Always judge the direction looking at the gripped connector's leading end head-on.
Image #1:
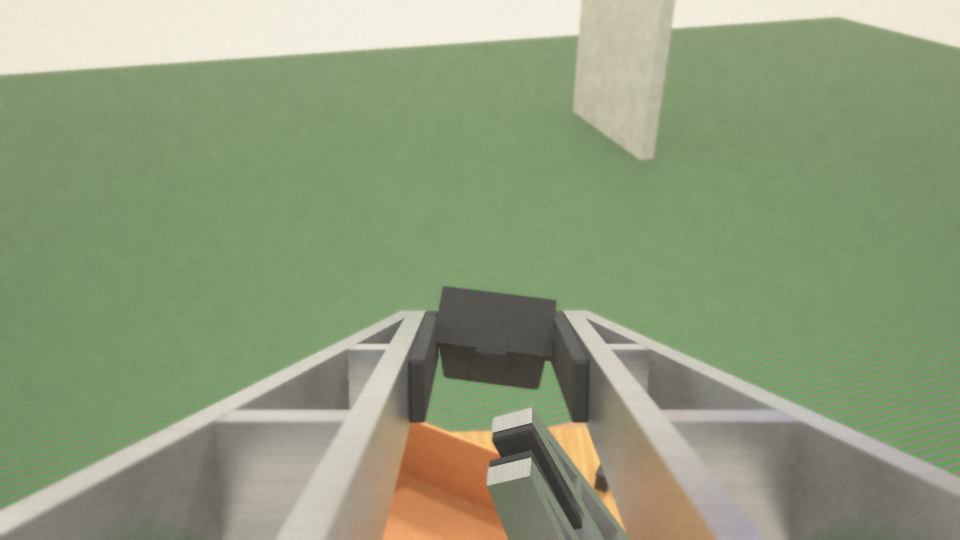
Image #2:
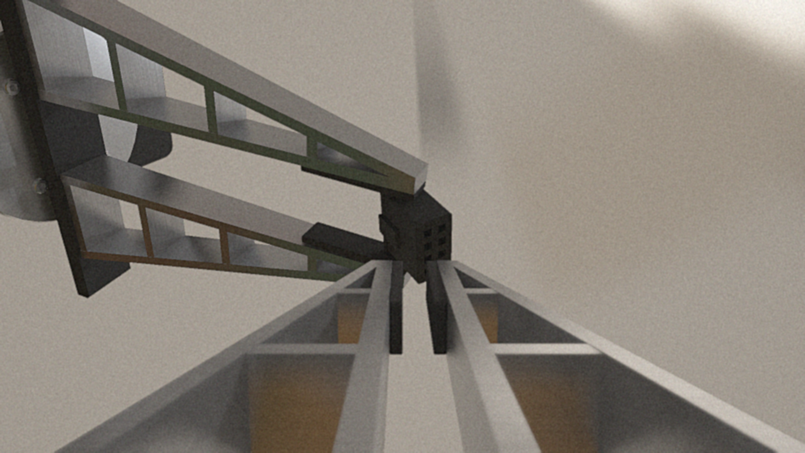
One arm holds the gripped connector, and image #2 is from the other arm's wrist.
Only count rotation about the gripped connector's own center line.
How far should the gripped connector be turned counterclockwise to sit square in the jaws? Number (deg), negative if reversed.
-8
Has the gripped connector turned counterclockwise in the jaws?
yes
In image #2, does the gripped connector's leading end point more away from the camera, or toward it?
toward
